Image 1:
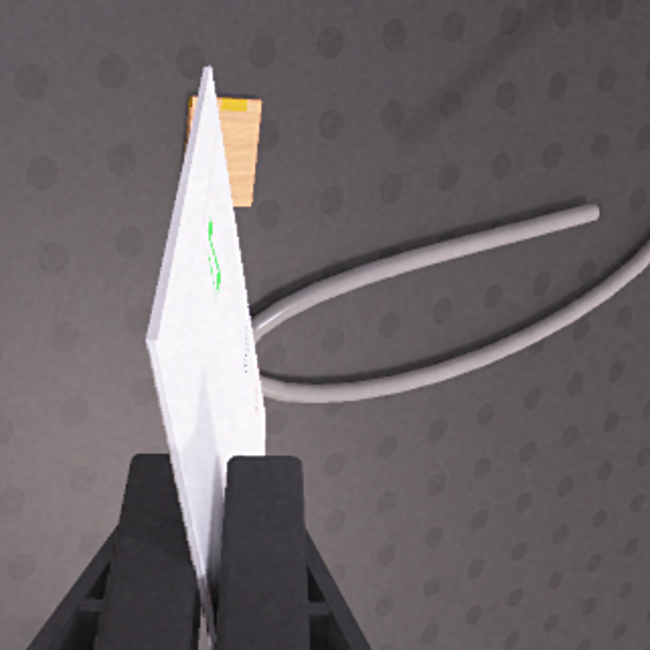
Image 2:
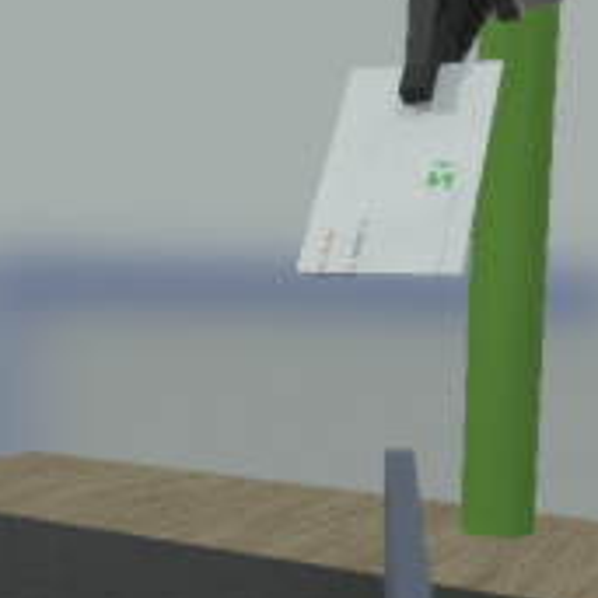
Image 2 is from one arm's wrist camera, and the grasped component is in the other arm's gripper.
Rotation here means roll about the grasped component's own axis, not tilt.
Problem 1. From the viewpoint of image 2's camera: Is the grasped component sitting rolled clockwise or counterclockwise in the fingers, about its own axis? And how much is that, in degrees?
9° clockwise
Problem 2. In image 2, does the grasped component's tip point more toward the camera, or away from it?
Toward
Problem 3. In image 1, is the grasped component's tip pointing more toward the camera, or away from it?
Away
